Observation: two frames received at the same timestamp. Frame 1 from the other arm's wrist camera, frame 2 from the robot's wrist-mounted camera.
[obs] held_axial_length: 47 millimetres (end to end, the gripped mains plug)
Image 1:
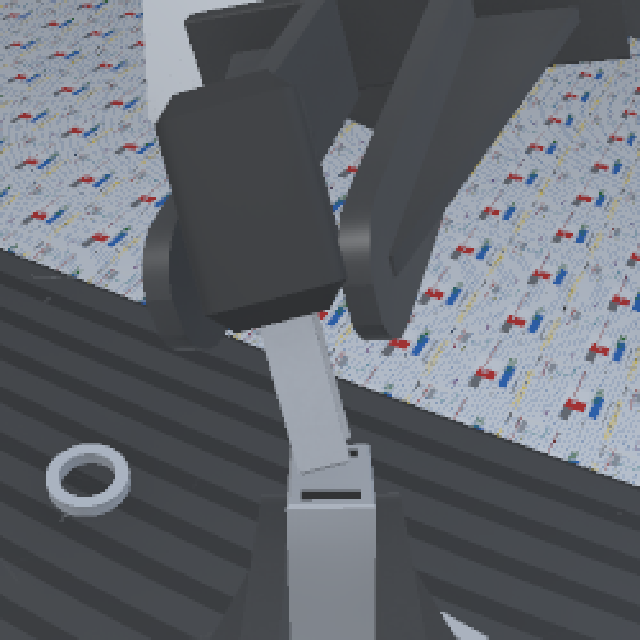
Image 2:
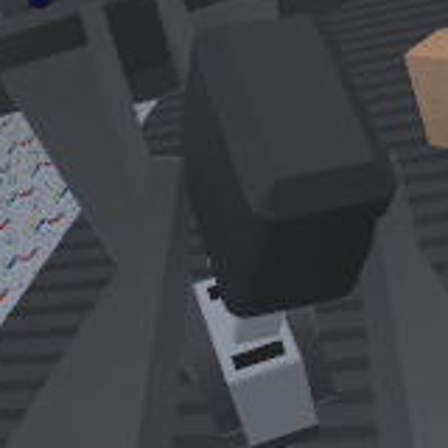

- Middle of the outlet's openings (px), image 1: (330, 472)
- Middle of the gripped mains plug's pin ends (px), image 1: (326, 455)
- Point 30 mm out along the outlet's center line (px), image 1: (327, 243)
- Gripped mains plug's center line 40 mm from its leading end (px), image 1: (244, 145)
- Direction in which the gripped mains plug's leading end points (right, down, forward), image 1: [0.25, 0.96, 0.09]
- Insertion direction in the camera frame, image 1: [0.01, 0.96, 0.27]
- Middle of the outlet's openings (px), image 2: (245, 320)
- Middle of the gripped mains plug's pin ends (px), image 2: (241, 297)
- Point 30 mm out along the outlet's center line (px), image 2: (206, 188)
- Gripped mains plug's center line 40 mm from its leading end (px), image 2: (286, 130)
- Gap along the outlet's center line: 3.2 mm
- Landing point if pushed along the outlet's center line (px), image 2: (245, 310)
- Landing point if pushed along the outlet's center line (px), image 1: (327, 478)
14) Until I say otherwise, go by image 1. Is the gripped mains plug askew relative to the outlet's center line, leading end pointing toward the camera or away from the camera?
Toward
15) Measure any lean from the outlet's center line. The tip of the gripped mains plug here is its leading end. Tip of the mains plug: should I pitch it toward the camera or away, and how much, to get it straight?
Away, 11°
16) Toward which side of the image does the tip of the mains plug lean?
Right
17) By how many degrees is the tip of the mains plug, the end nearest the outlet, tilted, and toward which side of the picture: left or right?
14° to the right
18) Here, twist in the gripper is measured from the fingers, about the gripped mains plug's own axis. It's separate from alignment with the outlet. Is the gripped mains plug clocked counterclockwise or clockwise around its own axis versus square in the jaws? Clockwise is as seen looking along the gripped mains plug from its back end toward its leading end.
Counterclockwise
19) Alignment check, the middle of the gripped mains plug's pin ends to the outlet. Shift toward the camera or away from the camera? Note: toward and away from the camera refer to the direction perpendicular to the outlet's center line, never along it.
Away
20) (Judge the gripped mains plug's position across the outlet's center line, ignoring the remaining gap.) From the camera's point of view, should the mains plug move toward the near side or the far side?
Toward the far side.
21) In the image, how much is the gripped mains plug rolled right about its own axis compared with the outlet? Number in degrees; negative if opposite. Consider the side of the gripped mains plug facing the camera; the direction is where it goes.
0
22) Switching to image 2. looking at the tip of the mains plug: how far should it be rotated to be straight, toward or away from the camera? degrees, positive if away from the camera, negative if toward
-10°
